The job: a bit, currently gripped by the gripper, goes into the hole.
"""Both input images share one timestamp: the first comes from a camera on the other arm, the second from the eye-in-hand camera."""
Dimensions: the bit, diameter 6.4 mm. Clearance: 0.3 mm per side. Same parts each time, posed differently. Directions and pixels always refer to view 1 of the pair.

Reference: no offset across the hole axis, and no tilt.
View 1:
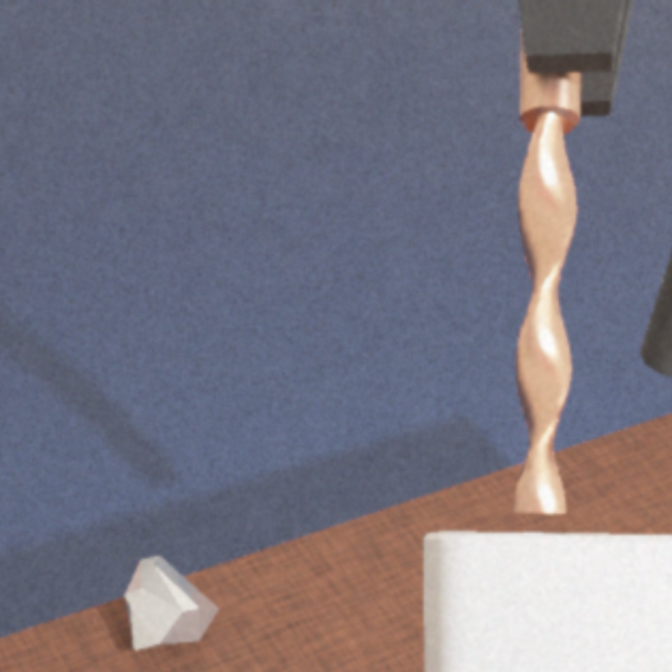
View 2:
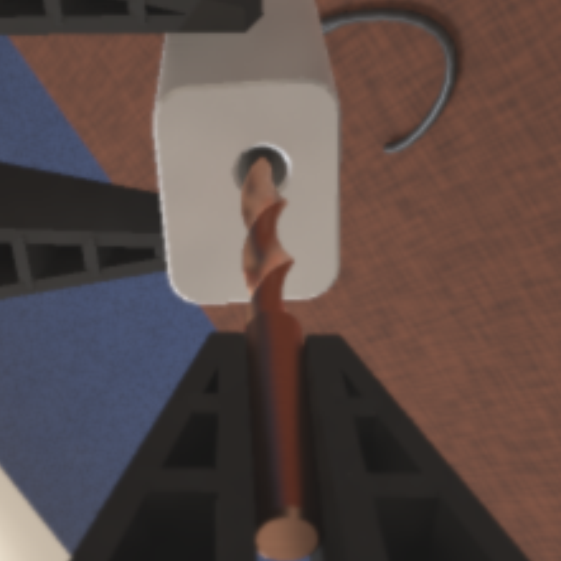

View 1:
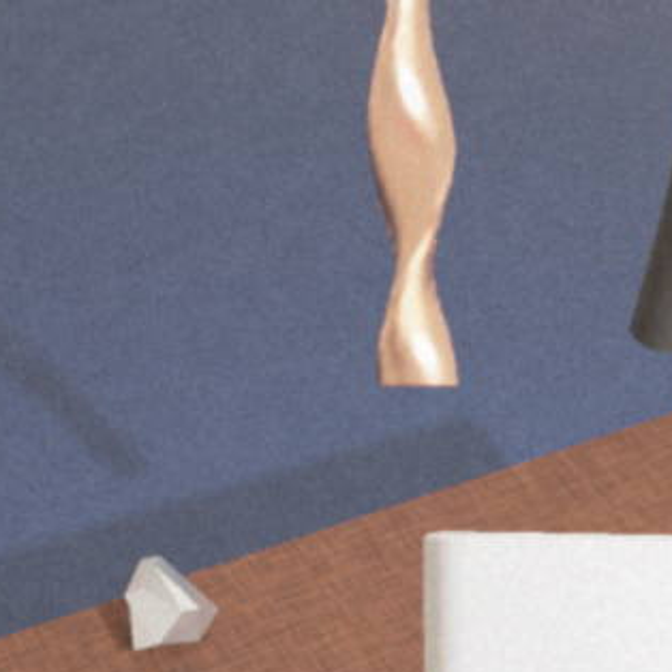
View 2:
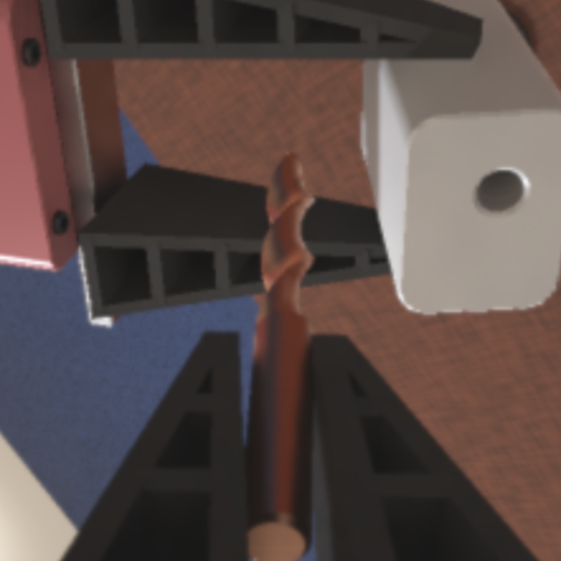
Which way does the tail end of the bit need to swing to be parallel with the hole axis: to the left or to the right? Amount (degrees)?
0°

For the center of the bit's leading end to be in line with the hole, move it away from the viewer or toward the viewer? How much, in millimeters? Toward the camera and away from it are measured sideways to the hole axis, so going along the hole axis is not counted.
Away, 31.6 mm

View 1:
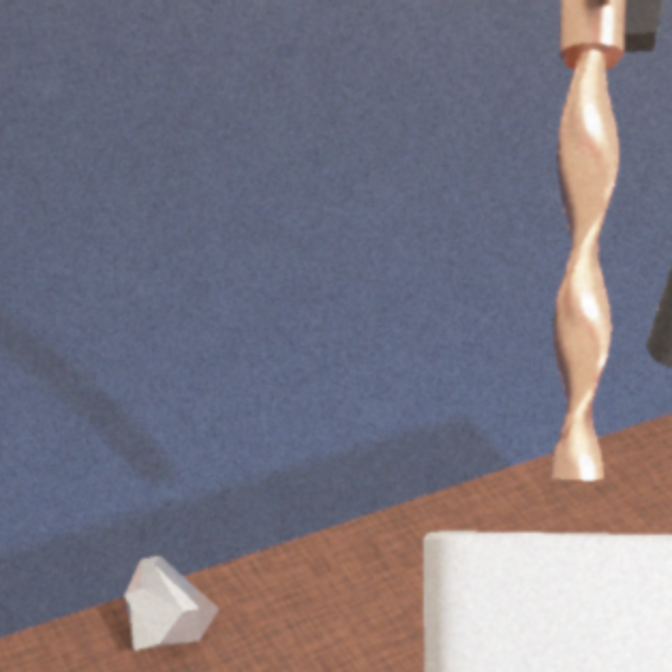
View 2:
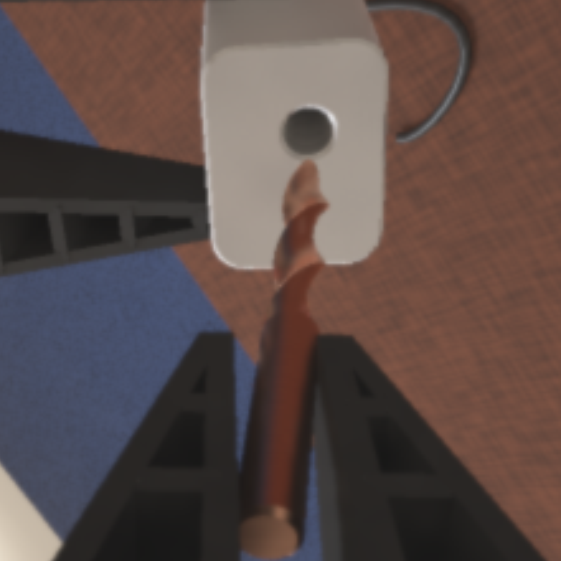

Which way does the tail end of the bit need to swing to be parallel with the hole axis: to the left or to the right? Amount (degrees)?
0°

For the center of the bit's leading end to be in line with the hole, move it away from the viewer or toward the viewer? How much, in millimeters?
Away, 0.1 mm

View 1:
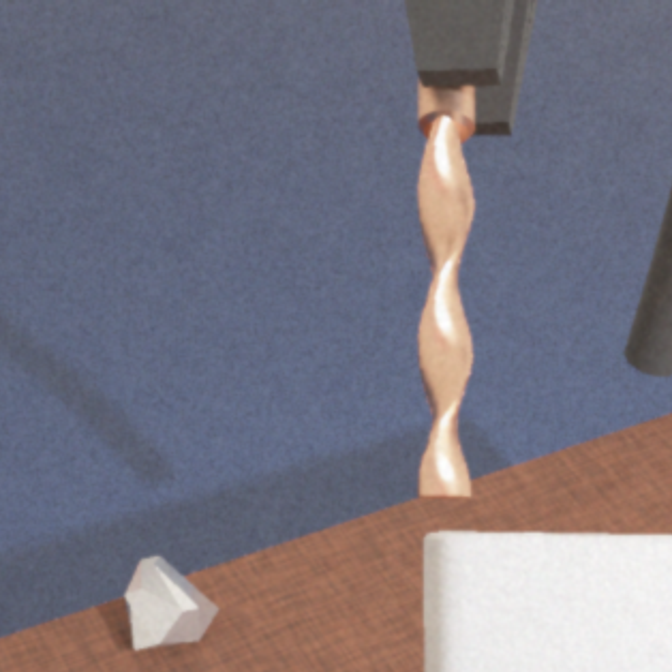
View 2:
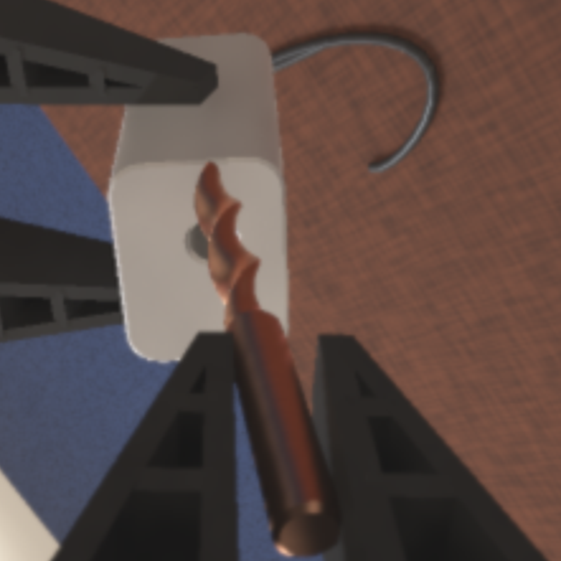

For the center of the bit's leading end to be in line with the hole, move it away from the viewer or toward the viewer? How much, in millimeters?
Toward, 1.0 mm

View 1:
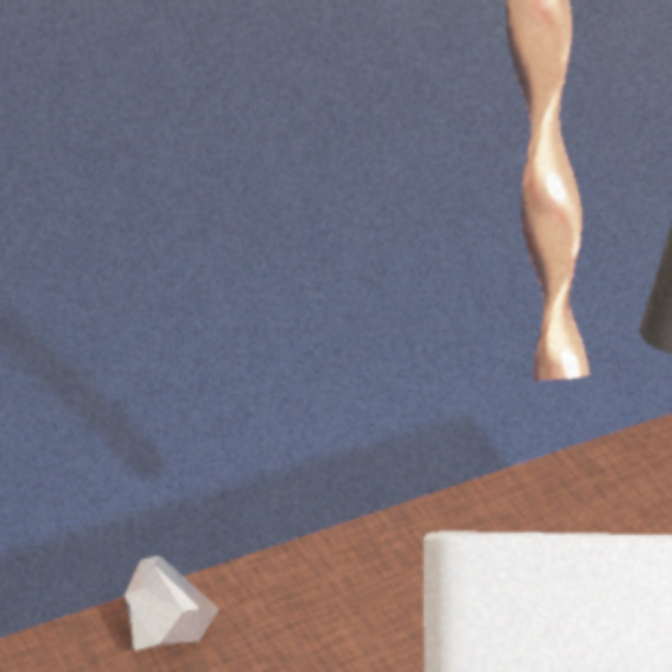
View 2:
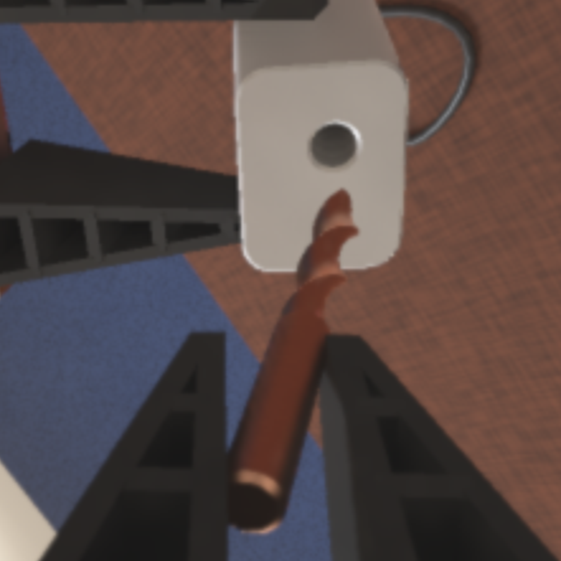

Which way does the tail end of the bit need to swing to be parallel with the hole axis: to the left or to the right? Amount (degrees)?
Right, 6°

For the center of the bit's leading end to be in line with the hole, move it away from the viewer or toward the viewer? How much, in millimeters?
Away, 0.2 mm

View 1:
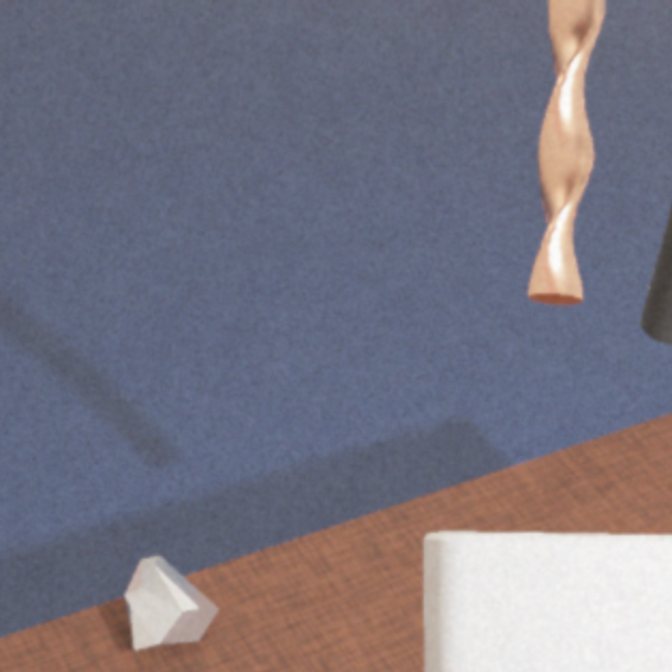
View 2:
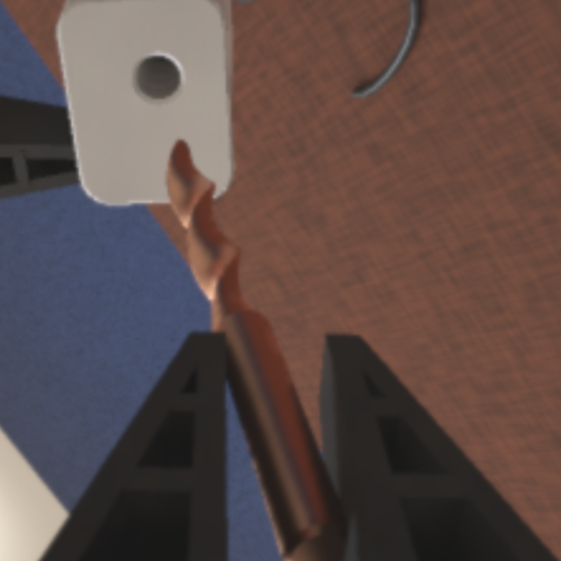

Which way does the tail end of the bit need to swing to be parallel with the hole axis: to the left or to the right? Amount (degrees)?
Left, 3°

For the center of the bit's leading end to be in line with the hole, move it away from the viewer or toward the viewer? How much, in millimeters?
Toward, 4.5 mm
